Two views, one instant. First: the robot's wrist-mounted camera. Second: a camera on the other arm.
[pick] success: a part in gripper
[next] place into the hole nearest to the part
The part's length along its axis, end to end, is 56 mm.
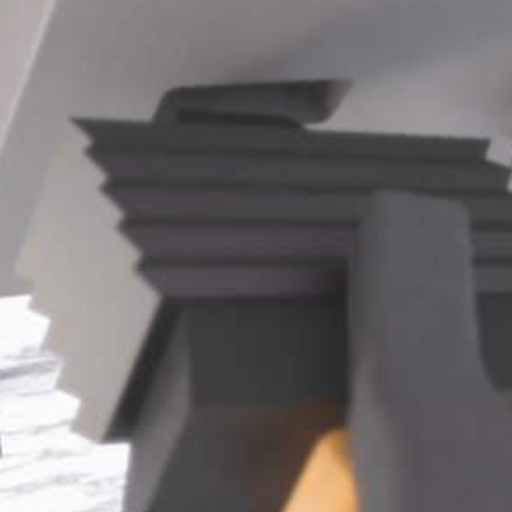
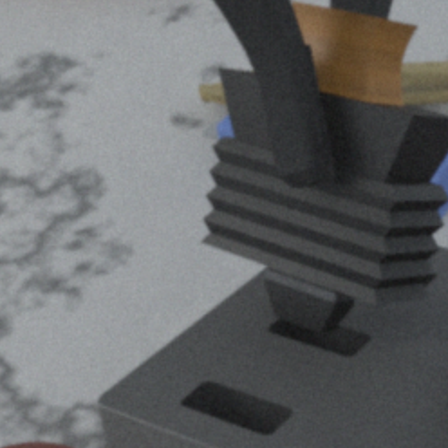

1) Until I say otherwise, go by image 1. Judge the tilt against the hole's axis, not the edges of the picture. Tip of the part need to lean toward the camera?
Yes
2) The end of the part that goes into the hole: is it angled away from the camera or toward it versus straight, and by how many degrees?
Away from the camera, 19°
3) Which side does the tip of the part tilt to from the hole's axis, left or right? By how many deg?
left, 9 degrees
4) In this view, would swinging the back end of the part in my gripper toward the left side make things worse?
No
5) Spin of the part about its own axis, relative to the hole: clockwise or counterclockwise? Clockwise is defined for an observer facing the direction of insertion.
clockwise
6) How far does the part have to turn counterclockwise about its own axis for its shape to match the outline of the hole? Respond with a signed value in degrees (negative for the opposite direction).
8
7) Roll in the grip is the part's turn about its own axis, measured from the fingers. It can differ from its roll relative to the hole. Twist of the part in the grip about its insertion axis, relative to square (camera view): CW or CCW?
CW
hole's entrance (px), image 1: (251, 106)
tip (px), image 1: (226, 130)
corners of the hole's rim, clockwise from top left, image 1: (166, 87), (358, 77), (327, 123), (142, 135)
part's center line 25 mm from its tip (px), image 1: (326, 314)
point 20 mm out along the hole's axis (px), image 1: (305, 294)
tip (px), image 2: (304, 323)
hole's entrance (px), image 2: (319, 333)
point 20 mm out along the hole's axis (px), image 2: (315, 239)
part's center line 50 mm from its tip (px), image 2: (348, 49)
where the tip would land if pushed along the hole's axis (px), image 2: (304, 331)
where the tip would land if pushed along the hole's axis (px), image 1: (222, 112)
